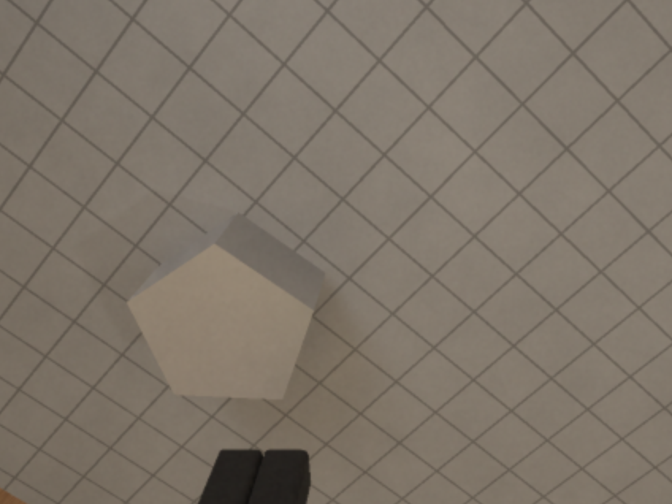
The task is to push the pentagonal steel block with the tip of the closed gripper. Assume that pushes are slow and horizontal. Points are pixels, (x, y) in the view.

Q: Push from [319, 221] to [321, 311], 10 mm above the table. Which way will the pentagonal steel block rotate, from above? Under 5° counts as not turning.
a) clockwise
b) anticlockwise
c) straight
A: a

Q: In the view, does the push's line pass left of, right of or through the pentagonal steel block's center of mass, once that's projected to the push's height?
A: Right of it

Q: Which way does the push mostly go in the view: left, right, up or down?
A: down
